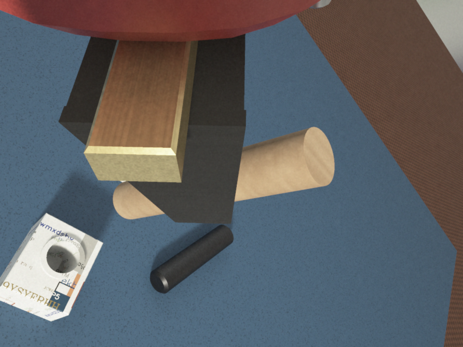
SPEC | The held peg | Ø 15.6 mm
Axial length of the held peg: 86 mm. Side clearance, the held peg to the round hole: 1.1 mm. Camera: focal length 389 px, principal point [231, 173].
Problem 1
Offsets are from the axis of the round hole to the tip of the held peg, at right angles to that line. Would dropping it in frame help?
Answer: Yes
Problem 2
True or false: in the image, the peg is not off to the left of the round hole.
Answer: False
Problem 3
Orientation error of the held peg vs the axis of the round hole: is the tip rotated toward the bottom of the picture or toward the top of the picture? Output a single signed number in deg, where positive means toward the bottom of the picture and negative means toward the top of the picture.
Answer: -9
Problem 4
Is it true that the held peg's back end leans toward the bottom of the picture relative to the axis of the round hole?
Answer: Yes
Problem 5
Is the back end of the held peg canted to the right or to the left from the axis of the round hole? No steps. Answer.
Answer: Right
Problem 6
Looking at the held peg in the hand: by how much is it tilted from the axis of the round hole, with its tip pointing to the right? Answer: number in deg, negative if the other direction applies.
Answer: -9
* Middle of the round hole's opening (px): [63, 257]
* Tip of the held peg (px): [130, 200]
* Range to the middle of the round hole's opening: 23.8 cm
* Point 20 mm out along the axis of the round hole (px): [76, 248]
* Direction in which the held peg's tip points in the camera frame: [-0.74, 0.18, 0.65]
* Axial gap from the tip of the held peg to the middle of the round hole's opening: 84.7 mm
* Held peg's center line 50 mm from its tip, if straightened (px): [201, 148]
